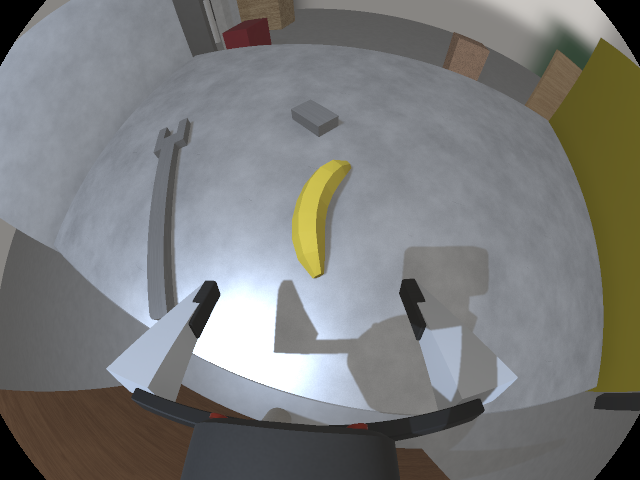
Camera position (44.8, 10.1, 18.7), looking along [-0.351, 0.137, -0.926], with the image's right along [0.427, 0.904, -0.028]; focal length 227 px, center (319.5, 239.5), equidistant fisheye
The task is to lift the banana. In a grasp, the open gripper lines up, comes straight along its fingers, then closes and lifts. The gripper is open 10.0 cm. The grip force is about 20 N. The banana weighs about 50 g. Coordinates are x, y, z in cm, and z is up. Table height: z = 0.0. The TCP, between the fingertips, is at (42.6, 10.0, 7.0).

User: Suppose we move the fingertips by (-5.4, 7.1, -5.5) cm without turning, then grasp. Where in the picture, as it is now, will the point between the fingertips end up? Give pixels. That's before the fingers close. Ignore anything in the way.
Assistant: (360, 209)

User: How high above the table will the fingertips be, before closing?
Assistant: 1.5 cm

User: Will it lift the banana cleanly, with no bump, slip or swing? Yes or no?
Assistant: No

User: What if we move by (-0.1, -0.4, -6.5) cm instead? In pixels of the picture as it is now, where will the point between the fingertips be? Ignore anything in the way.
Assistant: (308, 304)
